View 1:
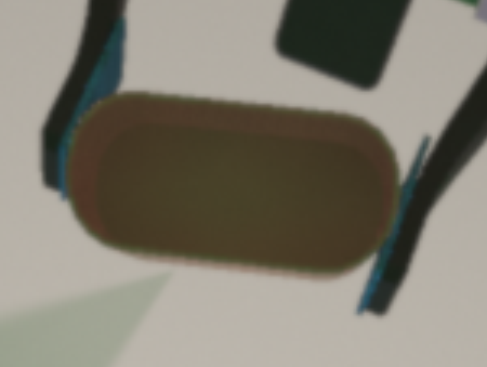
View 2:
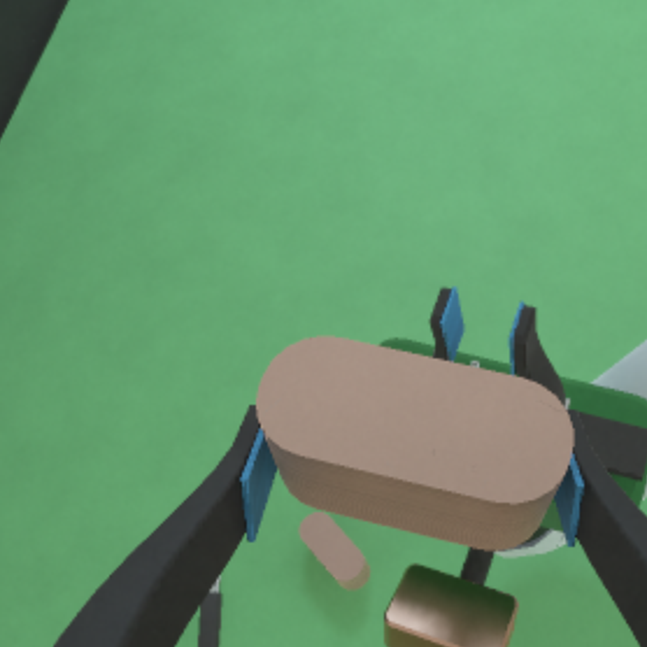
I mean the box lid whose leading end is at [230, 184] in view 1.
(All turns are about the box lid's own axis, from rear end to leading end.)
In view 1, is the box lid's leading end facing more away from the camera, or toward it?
toward
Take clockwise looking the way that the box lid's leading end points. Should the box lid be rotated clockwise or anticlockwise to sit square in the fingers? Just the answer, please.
anticlockwise
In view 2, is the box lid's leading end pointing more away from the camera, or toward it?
away
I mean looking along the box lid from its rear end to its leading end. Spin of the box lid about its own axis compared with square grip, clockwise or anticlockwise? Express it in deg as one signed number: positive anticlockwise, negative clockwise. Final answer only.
-13.4
